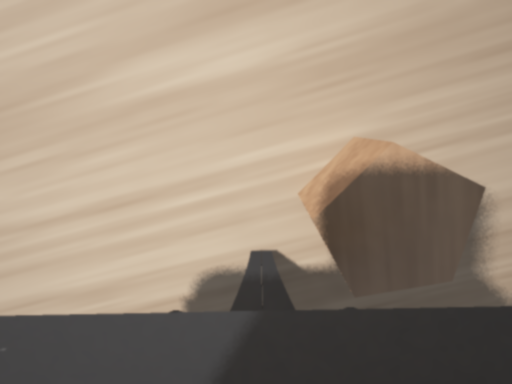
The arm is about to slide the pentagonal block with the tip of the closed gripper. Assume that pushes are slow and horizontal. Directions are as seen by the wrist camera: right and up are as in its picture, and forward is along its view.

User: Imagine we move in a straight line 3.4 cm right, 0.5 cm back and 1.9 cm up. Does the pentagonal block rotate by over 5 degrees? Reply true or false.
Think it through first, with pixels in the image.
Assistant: The push goes from (261, 257) to (341, 216).
In the image, it goes mostly right.
The center of mass is at (377, 212). Projected to the push's height, it's at (365, 204).
The push's line passes through the center of mass.
Pushing right, through the center of mass, slides it with almost no turn.
Answer: false

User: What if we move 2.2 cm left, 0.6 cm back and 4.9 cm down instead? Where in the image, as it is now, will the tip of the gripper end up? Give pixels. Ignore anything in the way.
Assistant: (210, 377)
